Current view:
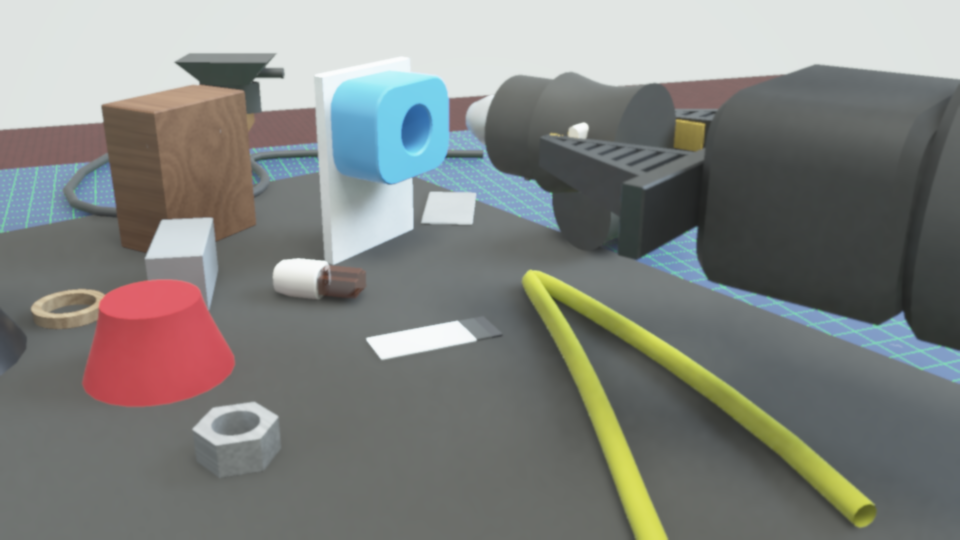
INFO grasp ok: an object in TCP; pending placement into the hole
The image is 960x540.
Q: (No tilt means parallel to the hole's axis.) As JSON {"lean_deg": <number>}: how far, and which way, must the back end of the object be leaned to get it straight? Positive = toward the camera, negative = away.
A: {"lean_deg": -5}

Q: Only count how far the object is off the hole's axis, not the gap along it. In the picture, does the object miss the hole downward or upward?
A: It misses upward in the picture.

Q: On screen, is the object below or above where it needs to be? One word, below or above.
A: above

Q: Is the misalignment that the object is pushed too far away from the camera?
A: No

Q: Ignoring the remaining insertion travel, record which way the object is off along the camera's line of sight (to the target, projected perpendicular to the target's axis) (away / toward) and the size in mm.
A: Toward, 36.2 mm
